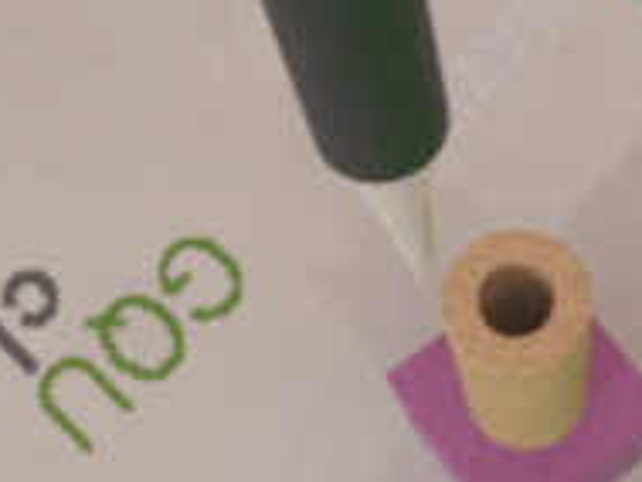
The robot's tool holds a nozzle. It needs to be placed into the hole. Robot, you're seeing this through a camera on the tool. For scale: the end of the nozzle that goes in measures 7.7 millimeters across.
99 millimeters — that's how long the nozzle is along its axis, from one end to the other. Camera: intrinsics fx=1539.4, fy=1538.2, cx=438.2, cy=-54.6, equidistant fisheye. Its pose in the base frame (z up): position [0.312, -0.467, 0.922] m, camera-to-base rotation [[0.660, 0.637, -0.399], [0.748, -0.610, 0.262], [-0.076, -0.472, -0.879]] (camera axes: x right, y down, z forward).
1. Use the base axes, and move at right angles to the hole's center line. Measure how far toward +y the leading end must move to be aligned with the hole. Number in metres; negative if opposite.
0.0061
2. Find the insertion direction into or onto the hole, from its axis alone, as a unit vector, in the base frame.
[0.00, 0.00, -1.00]
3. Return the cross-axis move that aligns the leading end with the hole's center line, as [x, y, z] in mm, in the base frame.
[6.2, 6.1, 0.0]
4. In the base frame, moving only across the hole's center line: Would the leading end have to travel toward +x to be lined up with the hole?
Yes
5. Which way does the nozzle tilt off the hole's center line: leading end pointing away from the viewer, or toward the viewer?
Toward
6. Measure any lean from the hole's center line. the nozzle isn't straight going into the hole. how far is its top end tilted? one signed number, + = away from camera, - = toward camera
+6°
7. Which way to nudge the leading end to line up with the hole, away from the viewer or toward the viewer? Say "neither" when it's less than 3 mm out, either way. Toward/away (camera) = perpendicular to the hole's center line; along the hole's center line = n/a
neither
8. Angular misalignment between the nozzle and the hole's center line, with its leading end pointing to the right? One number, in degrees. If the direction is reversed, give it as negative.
0
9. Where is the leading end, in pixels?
[427, 278]
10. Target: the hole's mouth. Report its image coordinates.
[515, 299]
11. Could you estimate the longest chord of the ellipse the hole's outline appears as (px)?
78 px
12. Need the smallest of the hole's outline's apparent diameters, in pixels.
75 px
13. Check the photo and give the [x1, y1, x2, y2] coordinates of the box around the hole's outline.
[476, 262, 555, 337]
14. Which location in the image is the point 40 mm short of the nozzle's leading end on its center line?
[371, 88]
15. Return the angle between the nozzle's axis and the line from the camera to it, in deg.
22°
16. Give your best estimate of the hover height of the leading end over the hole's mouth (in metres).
0.0071 m
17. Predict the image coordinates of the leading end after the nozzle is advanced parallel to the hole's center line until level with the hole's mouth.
[432, 296]
